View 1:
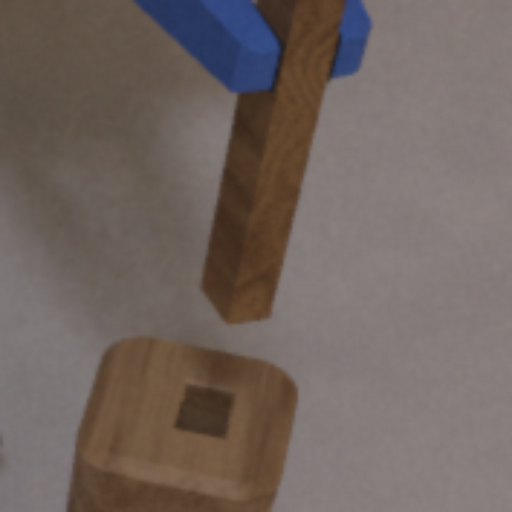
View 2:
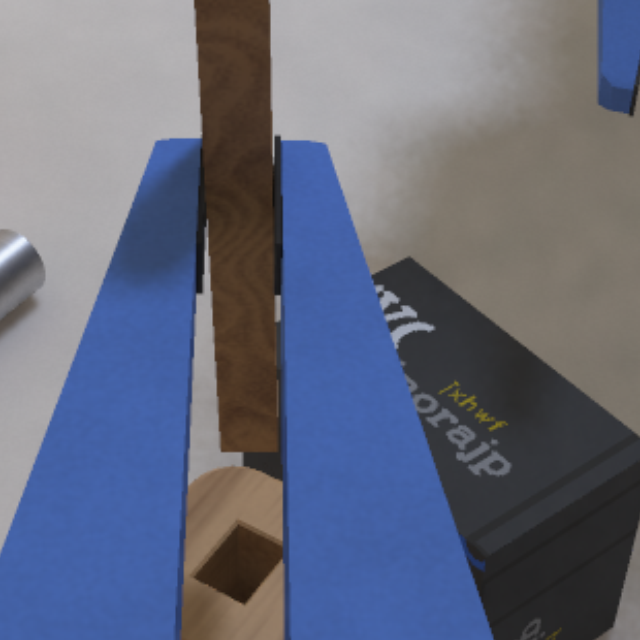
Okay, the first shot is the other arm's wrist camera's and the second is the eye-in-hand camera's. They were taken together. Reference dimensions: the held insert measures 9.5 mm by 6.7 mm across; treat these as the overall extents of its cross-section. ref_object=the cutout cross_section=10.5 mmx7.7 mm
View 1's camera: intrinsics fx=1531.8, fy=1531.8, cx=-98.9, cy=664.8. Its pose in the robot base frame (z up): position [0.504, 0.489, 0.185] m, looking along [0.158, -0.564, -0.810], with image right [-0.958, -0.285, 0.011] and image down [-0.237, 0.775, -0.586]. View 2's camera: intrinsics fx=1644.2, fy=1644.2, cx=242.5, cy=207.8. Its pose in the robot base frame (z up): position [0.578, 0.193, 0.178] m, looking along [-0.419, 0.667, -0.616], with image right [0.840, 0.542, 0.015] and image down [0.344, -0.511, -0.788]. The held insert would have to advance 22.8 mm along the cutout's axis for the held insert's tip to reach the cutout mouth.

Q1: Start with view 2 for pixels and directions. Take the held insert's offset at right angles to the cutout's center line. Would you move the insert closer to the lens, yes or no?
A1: Yes

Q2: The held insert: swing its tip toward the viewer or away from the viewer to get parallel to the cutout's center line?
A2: toward

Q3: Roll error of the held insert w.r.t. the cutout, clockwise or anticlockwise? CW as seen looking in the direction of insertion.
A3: anticlockwise

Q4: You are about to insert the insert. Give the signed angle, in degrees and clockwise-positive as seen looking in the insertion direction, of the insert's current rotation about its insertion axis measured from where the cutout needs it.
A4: -32°

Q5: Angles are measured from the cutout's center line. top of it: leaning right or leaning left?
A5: left

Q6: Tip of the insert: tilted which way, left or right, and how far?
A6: 2° to the right
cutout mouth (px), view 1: (205, 408)
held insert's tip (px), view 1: (234, 304)
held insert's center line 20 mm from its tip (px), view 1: (261, 178)
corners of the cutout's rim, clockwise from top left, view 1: (187, 381), (235, 391), (224, 437), (174, 426)
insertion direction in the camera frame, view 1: [-0.01, 0.59, 0.81]
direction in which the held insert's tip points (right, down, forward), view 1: [-0.02, 0.67, 0.74]
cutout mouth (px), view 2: (241, 561)
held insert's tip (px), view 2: (249, 422)
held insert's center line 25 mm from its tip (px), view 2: (243, 276)
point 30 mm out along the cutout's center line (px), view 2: (245, 390)
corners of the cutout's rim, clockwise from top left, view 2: (238, 522), (289, 547), (244, 602), (192, 575)
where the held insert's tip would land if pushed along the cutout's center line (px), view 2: (246, 548)
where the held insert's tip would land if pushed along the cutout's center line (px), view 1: (206, 418)

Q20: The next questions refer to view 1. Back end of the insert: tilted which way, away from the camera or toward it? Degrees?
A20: Away from the camera, 6°

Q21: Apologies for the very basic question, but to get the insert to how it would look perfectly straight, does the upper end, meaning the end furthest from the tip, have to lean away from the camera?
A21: No

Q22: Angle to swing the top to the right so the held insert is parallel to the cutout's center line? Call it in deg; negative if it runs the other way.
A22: 1
